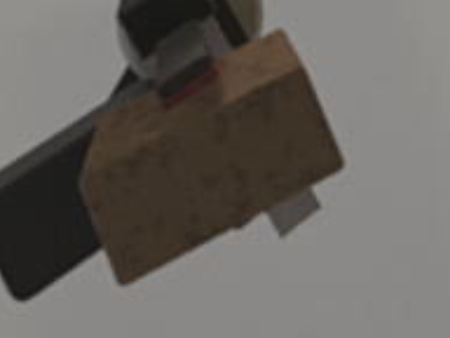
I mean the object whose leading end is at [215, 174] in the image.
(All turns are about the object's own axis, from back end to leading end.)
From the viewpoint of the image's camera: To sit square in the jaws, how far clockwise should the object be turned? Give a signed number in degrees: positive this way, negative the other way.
-8

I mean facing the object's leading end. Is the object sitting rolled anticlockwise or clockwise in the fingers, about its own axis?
Clockwise

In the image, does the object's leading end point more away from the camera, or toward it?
Toward

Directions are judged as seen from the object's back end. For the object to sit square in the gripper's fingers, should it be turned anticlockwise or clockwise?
Clockwise
